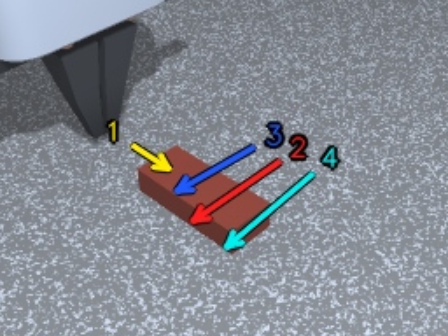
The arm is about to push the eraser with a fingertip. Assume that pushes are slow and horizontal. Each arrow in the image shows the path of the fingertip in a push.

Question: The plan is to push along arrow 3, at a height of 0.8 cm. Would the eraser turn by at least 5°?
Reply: Yes
